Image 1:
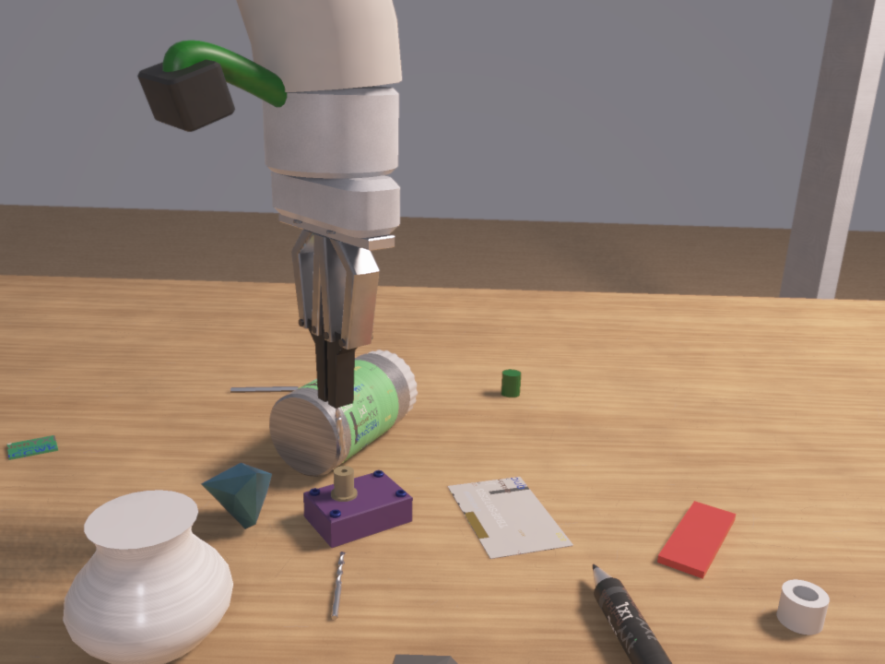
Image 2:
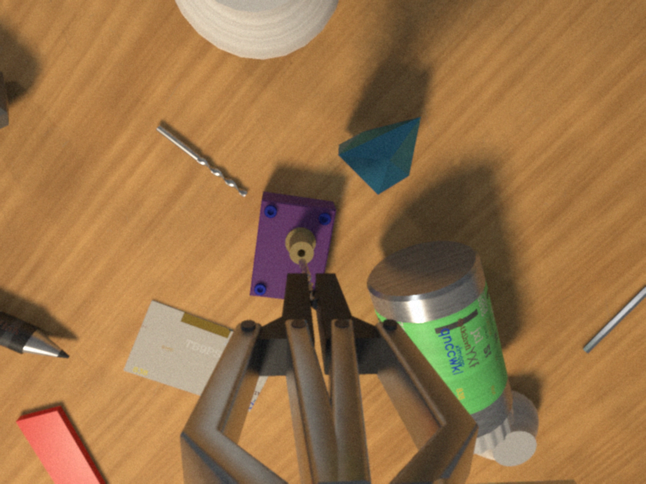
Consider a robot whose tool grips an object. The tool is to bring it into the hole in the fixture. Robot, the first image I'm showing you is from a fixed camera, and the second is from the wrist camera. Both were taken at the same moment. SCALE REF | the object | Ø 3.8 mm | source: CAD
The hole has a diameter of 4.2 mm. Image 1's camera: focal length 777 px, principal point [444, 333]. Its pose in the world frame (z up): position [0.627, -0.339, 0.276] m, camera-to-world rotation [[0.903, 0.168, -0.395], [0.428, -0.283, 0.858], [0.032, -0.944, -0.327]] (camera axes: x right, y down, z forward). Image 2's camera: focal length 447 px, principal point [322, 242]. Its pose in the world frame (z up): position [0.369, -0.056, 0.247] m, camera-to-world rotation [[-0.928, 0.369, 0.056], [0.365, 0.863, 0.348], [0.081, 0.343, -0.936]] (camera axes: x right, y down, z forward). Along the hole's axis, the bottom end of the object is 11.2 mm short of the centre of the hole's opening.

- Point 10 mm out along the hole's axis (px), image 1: [343, 456]
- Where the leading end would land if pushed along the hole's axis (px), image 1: [343, 470]
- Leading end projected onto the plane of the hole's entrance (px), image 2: [301, 253]
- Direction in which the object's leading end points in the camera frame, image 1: [0.08, 0.93, 0.37]
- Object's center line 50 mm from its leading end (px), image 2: [313, 298]
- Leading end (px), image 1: [343, 454]
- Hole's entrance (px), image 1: [343, 470]
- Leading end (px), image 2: [302, 261]
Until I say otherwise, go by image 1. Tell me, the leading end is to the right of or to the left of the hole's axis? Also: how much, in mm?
Right, 0.1 mm
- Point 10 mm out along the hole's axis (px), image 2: [302, 260]
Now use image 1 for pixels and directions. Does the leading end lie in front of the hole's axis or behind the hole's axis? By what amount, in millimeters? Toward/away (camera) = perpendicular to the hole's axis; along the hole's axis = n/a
0.0 mm
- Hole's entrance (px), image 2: [301, 253]
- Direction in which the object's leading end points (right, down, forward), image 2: [-0.13, -0.23, 0.96]
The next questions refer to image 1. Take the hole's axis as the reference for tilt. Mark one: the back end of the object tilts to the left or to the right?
left
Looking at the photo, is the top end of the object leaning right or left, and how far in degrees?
Left, 7°
